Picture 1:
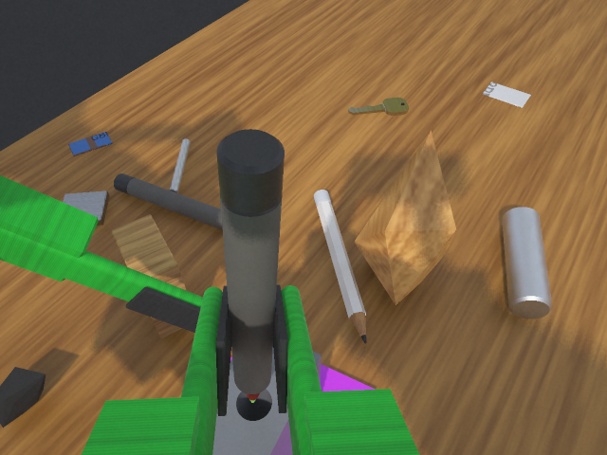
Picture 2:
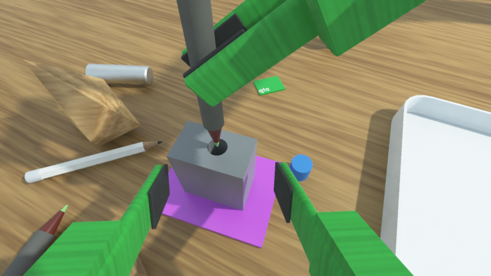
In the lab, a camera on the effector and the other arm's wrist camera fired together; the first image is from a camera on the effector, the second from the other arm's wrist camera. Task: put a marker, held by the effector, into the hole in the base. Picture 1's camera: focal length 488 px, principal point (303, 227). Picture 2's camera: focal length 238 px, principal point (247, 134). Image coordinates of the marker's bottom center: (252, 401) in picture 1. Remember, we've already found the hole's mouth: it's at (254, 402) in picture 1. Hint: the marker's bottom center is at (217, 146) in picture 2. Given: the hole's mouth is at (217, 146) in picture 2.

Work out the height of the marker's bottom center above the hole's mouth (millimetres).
1.6 mm

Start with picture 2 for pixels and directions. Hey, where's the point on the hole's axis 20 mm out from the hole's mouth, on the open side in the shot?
(214, 128)

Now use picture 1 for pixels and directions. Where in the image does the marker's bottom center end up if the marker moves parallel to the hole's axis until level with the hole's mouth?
(253, 402)

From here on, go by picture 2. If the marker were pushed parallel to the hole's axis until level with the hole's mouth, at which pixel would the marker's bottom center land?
(217, 147)

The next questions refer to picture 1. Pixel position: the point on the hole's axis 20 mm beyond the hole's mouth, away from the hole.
(249, 380)

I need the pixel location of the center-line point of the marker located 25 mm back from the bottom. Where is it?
(252, 372)

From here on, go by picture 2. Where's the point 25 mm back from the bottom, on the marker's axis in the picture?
(213, 119)

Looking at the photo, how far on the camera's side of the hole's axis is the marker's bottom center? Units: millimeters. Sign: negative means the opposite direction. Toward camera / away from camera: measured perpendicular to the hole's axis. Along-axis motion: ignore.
0.4

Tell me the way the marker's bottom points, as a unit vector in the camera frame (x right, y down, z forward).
[0.00, 0.65, 0.76]

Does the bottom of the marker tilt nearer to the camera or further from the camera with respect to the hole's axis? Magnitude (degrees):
Nearer, 5°

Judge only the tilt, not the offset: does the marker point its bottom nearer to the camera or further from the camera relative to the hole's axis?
Nearer

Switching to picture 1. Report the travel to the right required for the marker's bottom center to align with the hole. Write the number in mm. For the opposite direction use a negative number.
0.4
